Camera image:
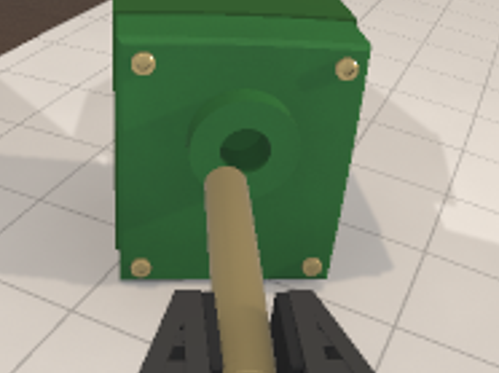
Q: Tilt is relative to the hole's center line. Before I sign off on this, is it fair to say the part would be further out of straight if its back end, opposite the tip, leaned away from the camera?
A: No

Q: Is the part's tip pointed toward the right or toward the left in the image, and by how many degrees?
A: Toward the right, 3°

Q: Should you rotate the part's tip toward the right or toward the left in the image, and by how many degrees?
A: Toward the left, 3°

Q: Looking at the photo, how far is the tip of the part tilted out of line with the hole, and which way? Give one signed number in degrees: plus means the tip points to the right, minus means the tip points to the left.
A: 3°

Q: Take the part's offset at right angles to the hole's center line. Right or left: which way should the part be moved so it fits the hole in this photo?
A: right

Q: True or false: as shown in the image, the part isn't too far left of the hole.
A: False

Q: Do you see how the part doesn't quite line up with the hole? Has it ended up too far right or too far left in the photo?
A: It's ended up too far left.
